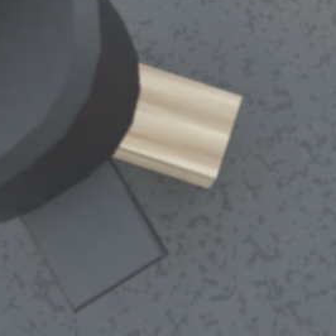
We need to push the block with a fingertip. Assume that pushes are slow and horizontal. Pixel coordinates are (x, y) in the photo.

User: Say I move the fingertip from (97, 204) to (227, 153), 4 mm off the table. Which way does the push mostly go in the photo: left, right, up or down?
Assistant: right

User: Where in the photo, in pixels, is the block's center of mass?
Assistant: (161, 125)

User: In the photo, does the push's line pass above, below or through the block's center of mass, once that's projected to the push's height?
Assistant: Below it

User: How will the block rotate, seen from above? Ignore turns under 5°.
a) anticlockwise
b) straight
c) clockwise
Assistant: a
